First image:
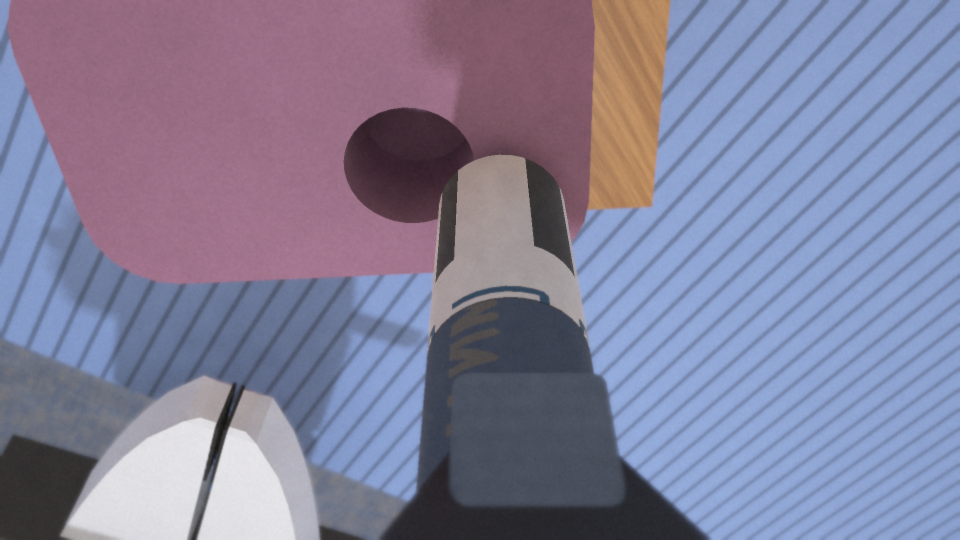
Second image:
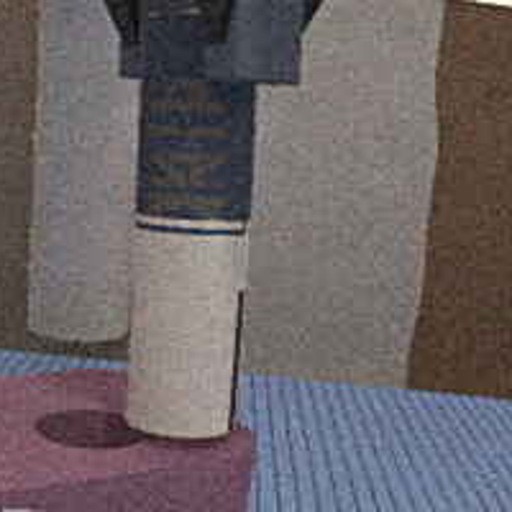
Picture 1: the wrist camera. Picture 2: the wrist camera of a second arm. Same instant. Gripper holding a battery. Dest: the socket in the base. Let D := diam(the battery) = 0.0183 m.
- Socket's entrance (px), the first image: x=409, y=168
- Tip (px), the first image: x=501, y=210
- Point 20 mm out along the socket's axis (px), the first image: x=399, y=247
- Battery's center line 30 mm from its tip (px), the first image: x=507, y=341
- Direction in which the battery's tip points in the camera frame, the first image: [0.00, -0.57, 0.82]
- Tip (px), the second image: x=180, y=421
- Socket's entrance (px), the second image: x=91, y=428
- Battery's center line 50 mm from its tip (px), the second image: x=197, y=113
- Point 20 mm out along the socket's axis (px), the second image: x=99, y=309
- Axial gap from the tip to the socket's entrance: 2.0 mm
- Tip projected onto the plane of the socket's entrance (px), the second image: x=179, y=432
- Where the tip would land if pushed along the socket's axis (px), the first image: x=501, y=203

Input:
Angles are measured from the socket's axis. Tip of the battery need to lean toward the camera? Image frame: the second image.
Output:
No

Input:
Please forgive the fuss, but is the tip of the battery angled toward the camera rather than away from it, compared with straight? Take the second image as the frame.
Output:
Yes

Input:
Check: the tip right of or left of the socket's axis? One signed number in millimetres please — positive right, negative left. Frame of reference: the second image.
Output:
14.5

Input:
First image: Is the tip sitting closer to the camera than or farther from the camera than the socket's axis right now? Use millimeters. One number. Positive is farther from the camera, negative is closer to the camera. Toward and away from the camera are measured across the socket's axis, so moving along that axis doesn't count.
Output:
5.2
